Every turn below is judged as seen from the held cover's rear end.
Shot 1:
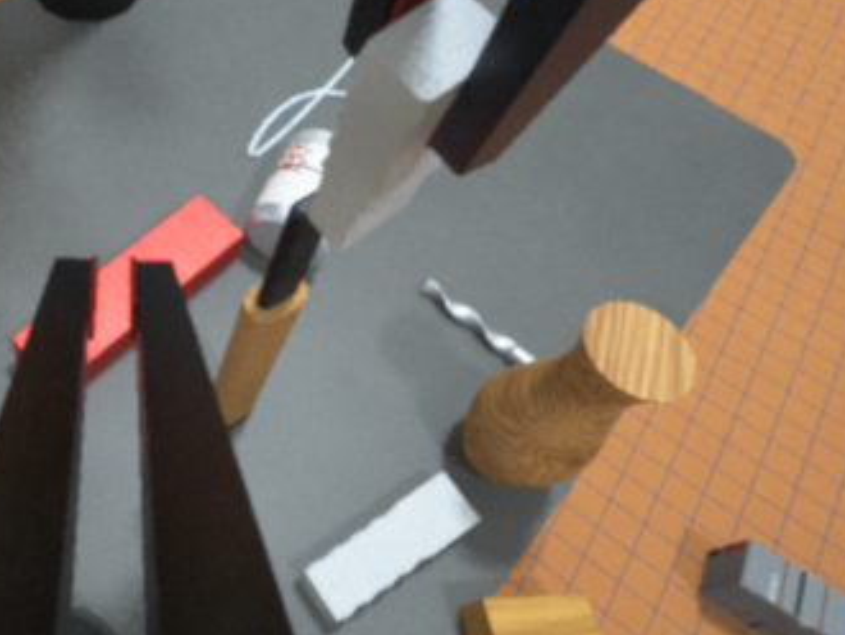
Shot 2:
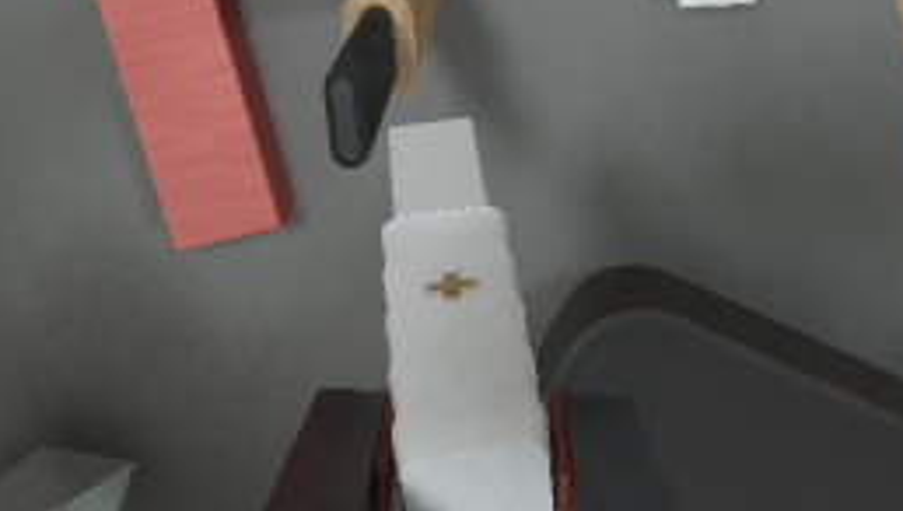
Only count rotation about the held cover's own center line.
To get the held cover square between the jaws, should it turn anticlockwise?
No
